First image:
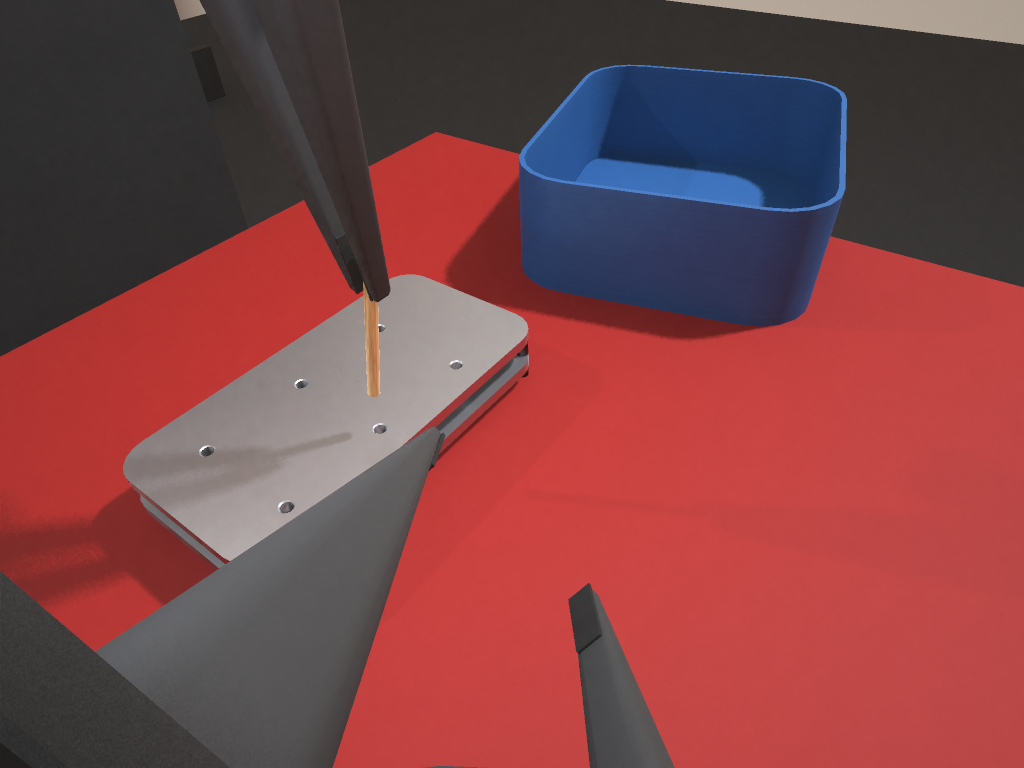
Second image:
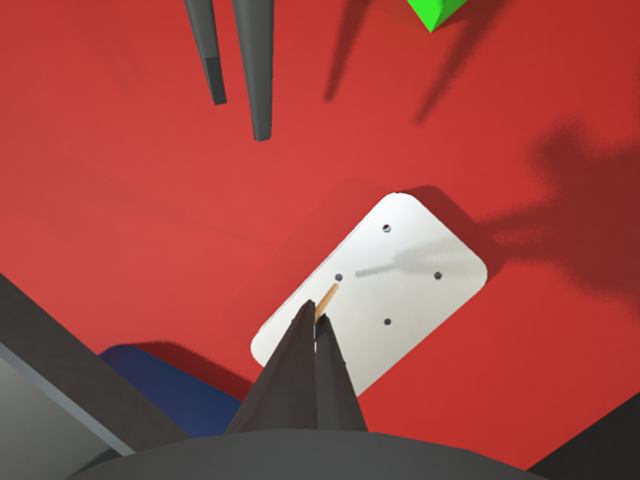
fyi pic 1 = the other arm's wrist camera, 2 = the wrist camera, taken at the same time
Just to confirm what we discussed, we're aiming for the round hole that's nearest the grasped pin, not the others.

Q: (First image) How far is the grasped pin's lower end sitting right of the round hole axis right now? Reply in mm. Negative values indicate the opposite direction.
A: 0.7

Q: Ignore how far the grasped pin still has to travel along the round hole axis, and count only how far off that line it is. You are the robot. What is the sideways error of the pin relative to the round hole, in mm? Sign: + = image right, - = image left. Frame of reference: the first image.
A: +0.7 mm

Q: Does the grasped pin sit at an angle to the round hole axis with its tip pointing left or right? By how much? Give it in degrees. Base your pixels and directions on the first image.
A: left, 8°

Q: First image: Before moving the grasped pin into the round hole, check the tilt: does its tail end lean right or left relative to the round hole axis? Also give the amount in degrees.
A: right, 8°
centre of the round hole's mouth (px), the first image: [379, 428]
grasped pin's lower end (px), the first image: [373, 392]
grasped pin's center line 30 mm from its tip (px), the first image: [371, 318]
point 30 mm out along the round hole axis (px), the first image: [364, 361]
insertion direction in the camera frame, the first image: [0.03, 0.74, 0.67]
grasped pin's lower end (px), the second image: [335, 286]
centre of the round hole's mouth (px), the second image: [338, 277]
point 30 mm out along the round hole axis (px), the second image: [335, 295]
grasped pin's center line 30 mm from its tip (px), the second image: [321, 306]
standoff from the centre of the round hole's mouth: 16.6 mm
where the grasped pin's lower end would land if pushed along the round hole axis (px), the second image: [337, 277]
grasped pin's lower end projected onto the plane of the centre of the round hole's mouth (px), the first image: [382, 428]

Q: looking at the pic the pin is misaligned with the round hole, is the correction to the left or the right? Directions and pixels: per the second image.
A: to the right

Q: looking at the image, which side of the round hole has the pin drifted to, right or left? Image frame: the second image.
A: left
